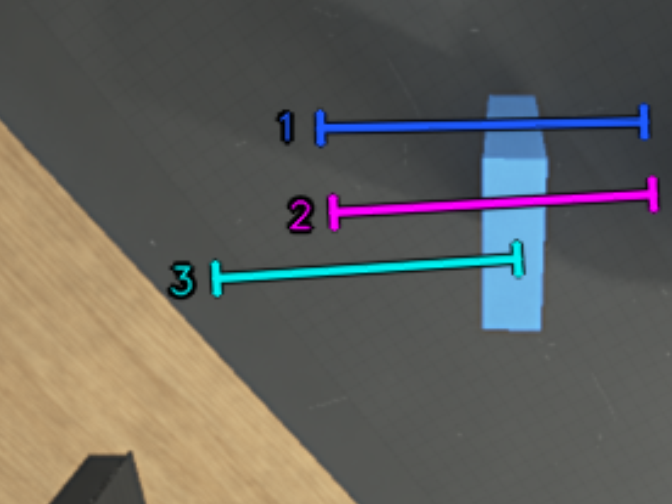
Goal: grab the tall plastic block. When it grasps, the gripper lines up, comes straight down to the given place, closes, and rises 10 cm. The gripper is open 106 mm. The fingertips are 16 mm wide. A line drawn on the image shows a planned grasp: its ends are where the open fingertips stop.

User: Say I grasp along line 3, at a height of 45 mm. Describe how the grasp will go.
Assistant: A finger hits the tall plastic block on the way in.
